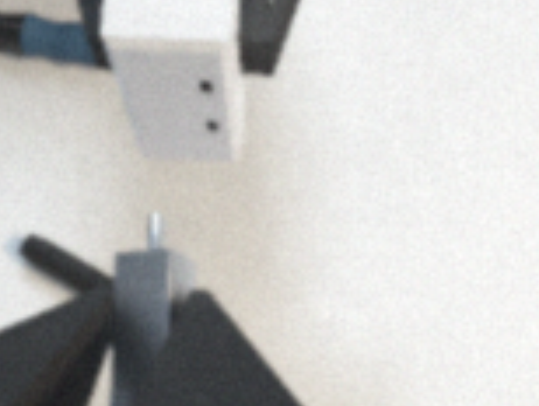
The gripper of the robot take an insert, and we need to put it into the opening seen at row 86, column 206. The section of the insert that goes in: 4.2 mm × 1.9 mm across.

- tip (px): [157, 217]
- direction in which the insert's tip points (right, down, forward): [-0.02, -0.97, 0.26]
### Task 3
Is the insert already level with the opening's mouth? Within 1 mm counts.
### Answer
no
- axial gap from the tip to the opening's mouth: 25 mm
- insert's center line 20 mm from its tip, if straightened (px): [150, 338]
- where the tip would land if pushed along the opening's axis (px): [165, 80]
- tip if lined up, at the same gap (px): [200, 222]
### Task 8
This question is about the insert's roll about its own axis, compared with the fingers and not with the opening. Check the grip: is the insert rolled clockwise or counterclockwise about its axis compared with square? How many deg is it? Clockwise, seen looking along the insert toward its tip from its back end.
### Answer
Unclear from this view: probably between 5.0° counterclockwise and 65.0° counterclockwise. I'd look again from closer, or from another side.
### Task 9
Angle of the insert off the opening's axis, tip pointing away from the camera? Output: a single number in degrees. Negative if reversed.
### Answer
-2.2
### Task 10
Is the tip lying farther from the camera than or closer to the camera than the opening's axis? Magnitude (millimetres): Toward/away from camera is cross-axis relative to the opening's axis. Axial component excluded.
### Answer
closer, 1 mm
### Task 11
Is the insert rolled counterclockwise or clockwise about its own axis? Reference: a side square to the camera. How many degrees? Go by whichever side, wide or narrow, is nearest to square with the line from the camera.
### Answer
Can't tell exactly from this view: probably between 1.0° counterclockwise and 61.0° counterclockwise. A closer look or another angle would help.
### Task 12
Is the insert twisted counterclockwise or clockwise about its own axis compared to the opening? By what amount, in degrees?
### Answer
Can't tell exactly from this view: somewhere between 3.0° clockwise and 57.0° counterclockwise. A closer look or another angle would help.
